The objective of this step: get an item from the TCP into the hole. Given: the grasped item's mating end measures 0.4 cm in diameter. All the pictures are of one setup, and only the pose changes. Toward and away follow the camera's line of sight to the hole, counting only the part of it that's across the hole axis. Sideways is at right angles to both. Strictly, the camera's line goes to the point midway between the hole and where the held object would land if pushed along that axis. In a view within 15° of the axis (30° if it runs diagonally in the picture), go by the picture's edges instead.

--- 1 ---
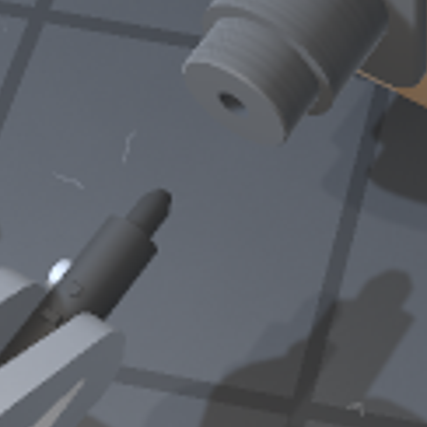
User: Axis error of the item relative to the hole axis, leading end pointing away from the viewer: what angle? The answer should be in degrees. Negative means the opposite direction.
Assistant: 0
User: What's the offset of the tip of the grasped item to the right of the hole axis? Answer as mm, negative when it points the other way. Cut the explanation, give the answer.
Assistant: 0.0
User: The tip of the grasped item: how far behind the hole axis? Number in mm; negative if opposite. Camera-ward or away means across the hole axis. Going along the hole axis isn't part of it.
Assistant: 0.0
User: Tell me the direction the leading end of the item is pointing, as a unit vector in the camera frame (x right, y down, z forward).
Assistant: [0.50, -0.77, 0.41]
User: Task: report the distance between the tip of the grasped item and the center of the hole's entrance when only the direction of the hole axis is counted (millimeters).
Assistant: 15.1

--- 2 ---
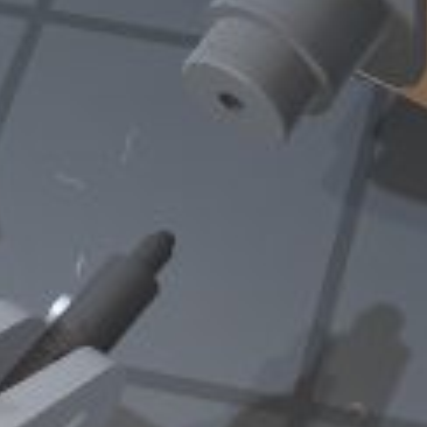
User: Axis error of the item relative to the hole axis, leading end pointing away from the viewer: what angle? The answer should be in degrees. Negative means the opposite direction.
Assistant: 6
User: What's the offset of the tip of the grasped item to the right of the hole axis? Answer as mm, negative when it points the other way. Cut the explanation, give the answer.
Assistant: 3.5
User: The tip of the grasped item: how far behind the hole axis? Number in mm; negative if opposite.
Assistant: 0.2
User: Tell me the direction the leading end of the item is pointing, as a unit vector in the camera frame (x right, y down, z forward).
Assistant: [0.49, -0.70, 0.51]
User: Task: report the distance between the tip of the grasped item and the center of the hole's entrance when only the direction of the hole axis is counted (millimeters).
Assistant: 19.2
